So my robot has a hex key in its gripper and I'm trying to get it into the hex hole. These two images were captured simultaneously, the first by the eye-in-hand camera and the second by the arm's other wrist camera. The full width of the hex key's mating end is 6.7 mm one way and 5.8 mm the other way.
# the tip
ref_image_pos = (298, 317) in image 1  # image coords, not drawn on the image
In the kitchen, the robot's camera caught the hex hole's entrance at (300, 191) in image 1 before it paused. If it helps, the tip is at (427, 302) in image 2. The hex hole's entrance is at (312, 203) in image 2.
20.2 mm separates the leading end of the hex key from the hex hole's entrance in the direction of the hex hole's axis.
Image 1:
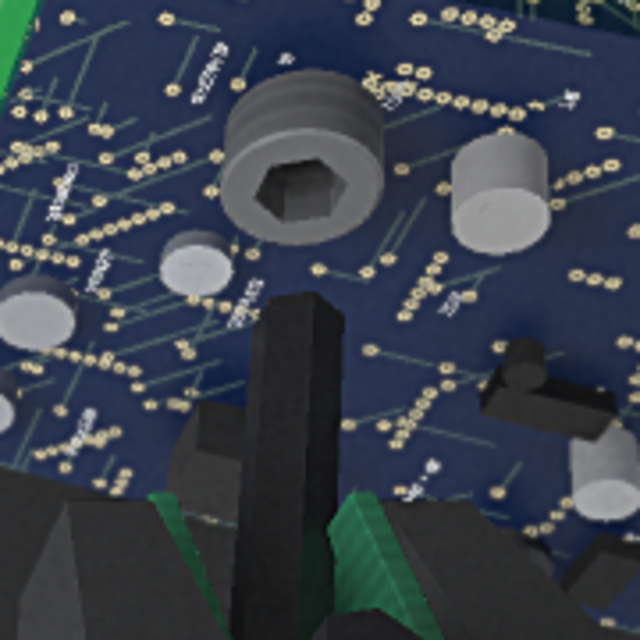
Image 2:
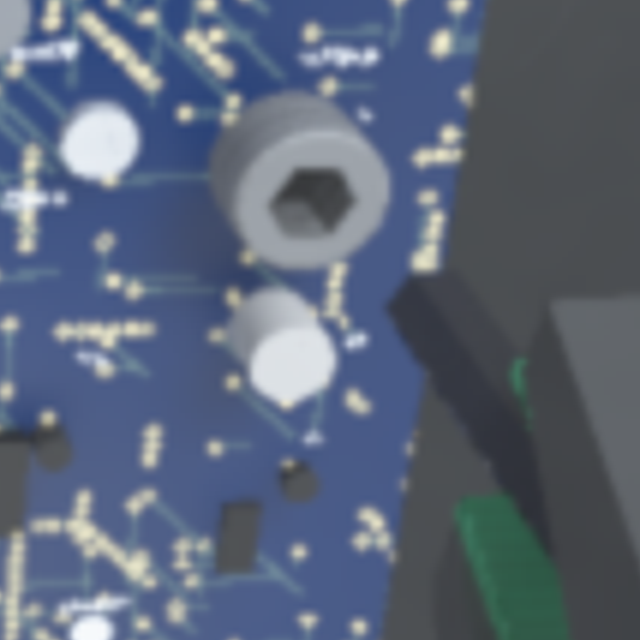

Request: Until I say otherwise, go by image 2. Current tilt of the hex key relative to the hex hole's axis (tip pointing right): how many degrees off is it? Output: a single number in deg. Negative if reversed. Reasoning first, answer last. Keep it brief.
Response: Tip at (427, 302)
20 mm back along its center line: (519, 433)
If it were straight, that would be at (523, 432)
The difference has a component of 3.6 px left
At about 14.68 px/mm, that's 3.6 / 14.68 = 0.2 mm
Its back end leans asin(0.2 / 20) = 1° that way, so its tip points right
So: +1
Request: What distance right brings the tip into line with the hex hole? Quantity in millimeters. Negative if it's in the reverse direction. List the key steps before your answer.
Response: Tip at (427, 302), hex hole at (312, 203)
Gap along the axis ≈ 20.2 mm
Pushed straight in, it lands at (347, 195)
Its miss has a component of 33.3 px right
Scale that way ≈ 11.93 px/mm
Offset = 33.3 / 11.93 = 2.8 mm
So: -2.8
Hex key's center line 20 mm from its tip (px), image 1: (287, 494)
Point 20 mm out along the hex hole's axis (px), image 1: (291, 342)
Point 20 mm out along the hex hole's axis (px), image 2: (387, 309)
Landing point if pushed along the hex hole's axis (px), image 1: (306, 164)
